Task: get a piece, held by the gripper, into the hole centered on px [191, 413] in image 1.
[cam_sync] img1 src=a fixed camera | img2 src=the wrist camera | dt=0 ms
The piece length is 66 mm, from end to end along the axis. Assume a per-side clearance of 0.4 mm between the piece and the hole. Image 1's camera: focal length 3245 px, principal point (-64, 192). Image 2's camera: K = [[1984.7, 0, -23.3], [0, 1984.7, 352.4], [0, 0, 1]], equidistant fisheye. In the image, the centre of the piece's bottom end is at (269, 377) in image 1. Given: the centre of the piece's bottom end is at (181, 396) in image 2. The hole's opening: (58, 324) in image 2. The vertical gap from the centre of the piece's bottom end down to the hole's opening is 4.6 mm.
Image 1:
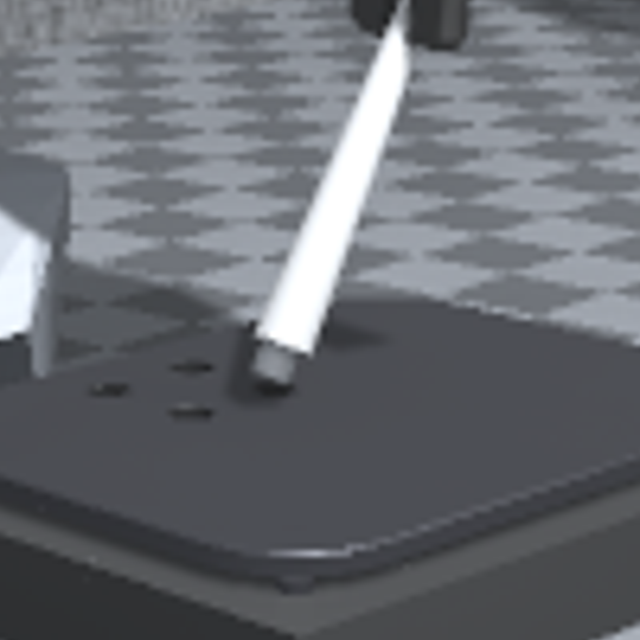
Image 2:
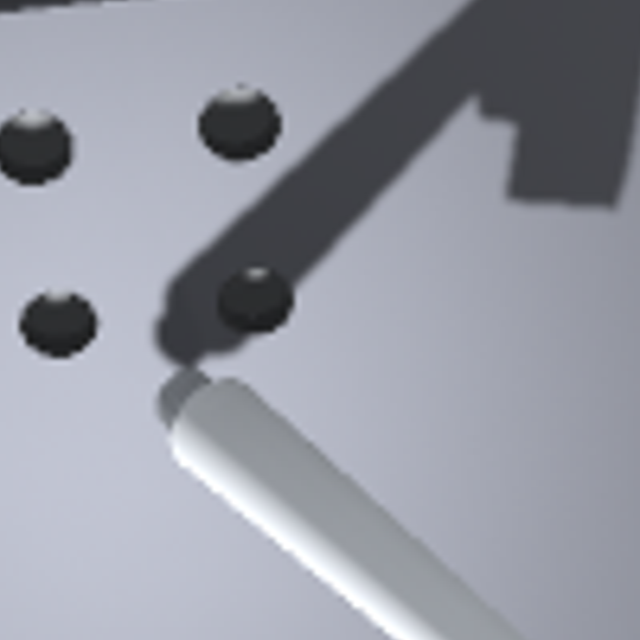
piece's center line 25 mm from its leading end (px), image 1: (330, 221)
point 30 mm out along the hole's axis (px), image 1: (189, 214)
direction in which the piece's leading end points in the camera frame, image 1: [-0.38, 0.92, -0.08]
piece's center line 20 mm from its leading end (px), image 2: (314, 510)
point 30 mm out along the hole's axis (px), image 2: (63, 530)
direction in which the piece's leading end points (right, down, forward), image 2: [-0.47, -0.45, 0.76]
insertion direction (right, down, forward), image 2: [0.02, -0.54, 0.84]
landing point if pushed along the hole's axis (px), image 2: (178, 368)
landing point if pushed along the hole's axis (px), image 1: (269, 407)
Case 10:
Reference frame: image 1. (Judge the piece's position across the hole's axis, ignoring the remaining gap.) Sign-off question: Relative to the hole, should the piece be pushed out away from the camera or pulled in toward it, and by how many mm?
In toward the camera, 3.0 mm
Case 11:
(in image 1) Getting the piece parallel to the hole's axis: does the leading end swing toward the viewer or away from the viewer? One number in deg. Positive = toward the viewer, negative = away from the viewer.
-20
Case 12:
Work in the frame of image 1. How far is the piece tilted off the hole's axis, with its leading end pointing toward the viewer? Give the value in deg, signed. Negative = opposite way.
20
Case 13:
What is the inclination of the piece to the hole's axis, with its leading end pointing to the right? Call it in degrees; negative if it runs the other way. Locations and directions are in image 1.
-22
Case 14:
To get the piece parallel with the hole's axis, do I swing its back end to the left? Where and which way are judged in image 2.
yes
